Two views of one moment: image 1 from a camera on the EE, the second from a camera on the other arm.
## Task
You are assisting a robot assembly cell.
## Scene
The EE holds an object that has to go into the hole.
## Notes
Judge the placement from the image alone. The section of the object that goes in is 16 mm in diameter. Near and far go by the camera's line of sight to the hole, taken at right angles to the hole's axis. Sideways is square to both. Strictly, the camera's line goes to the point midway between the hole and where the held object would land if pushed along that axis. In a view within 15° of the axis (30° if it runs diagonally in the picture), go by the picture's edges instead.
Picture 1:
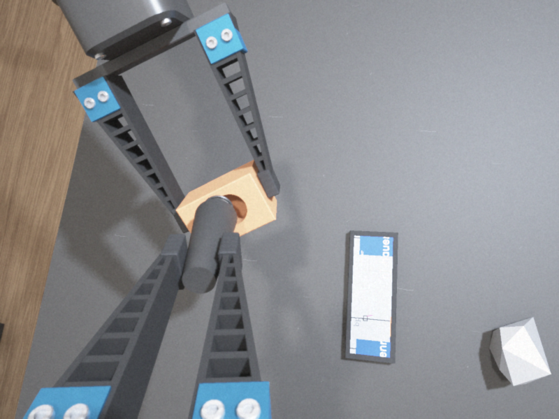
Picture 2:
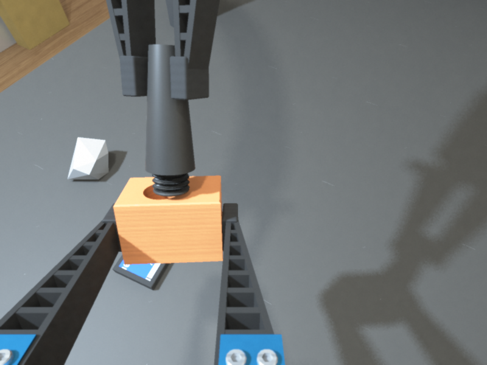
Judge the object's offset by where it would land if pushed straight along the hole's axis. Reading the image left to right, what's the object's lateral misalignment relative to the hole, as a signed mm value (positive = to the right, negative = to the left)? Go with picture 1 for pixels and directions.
-5.9 mm
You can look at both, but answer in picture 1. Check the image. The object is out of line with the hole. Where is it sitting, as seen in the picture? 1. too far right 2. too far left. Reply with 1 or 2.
2
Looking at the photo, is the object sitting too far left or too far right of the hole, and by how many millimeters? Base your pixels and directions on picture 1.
Too far left, 5.9 mm
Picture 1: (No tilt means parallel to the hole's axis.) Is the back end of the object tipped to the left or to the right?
right
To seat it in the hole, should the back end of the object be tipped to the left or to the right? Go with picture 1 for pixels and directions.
left
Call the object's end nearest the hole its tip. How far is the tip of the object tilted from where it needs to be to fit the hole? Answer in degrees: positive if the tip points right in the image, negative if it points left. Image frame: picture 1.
-4.1°
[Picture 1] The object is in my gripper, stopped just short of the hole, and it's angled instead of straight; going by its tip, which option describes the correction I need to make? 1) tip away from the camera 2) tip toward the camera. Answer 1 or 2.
1
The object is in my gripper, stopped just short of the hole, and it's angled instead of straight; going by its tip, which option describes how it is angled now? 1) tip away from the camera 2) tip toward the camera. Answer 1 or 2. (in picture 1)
2
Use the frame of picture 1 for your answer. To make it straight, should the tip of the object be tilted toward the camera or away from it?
The tip should be tilted 6.3° away from the camera.
